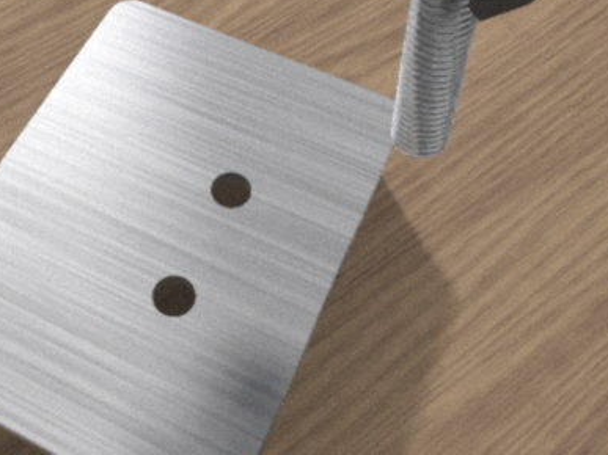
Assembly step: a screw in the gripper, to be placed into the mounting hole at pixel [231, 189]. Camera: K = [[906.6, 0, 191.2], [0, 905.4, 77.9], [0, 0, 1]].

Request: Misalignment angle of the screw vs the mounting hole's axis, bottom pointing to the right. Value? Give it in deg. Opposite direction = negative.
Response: 5

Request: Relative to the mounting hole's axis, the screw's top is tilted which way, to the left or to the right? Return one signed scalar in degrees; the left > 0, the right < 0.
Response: 5

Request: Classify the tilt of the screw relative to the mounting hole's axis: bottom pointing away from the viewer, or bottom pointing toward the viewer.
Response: Toward

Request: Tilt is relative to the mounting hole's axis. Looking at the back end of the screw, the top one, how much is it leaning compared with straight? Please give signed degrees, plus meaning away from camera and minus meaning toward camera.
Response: +3°

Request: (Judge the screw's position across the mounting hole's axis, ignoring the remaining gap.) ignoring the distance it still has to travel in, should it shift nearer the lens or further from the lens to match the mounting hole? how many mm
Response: further from the lens, 19.7 mm

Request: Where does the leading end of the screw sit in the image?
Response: (419, 136)

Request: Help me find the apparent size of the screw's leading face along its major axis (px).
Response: 57 px

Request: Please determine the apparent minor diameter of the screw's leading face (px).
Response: 44 px

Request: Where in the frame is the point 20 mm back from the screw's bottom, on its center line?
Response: (434, 61)

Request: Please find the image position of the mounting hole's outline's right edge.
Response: (251, 194)

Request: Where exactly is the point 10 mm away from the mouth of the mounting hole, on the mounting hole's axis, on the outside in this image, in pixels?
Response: (232, 170)

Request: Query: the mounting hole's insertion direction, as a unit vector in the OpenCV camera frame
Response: [0.00, 0.58, 0.81]

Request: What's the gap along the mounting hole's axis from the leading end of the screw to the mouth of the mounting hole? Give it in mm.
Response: 69.5 mm
